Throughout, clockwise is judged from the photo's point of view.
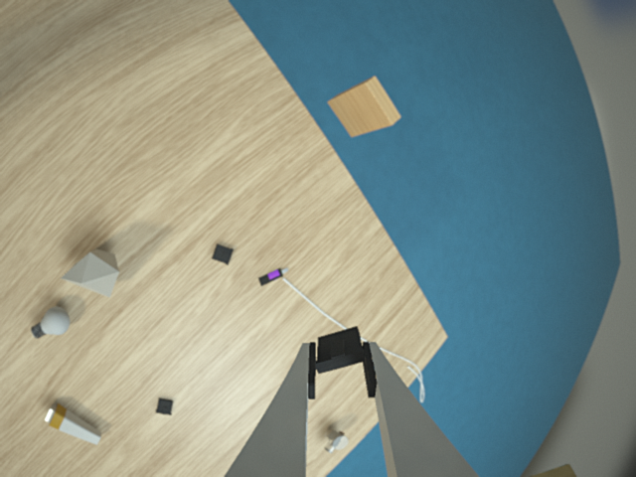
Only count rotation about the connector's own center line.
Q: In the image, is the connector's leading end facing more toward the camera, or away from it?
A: away
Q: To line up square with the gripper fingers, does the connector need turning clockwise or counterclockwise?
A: clockwise
